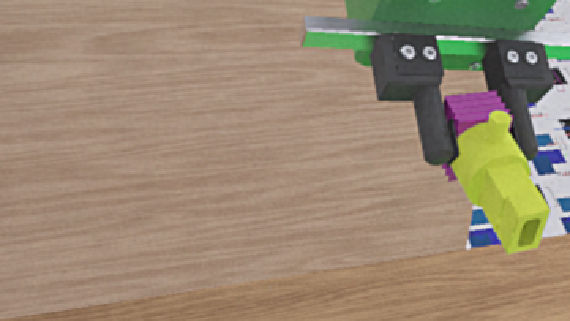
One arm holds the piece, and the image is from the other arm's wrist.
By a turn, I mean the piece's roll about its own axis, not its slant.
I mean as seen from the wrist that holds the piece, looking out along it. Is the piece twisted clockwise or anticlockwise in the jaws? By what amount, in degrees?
7° clockwise
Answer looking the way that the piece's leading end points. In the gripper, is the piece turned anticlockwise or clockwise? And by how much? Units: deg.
7° clockwise
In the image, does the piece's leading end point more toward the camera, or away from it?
Toward
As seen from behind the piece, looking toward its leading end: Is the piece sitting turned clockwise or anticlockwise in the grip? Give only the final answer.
Clockwise
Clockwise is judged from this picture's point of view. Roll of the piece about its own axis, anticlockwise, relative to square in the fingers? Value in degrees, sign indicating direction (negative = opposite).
7
